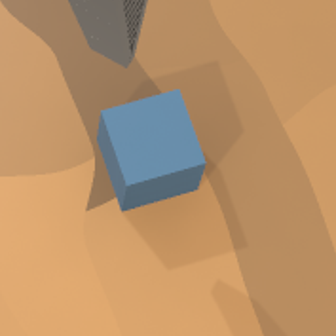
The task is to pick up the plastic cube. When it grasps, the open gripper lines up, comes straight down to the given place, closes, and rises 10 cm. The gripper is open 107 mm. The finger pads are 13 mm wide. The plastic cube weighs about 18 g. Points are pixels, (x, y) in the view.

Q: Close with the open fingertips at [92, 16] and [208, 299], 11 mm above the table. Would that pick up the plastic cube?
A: Yes
